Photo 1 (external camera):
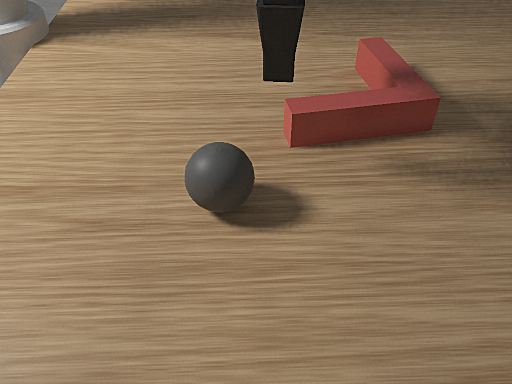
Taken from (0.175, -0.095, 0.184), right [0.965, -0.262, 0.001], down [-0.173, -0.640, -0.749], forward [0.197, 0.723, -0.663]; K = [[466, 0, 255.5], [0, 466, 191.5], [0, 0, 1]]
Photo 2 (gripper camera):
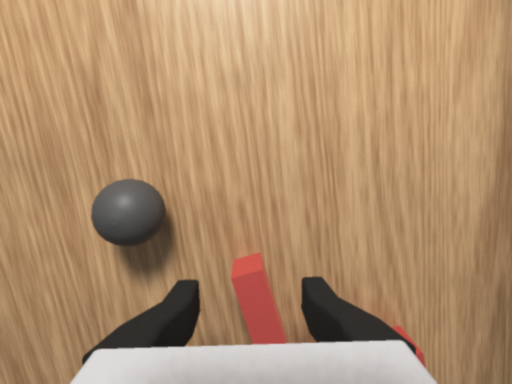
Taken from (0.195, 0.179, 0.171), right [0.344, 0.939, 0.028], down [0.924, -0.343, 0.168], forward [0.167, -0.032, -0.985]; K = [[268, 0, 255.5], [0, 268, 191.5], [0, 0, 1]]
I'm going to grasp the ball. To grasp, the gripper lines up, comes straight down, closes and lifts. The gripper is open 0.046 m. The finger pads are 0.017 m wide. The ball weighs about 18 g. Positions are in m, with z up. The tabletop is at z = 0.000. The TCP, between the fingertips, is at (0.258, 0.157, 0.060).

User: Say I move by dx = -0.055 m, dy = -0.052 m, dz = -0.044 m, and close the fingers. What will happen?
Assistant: It's held firmly, and lifts cleanly.
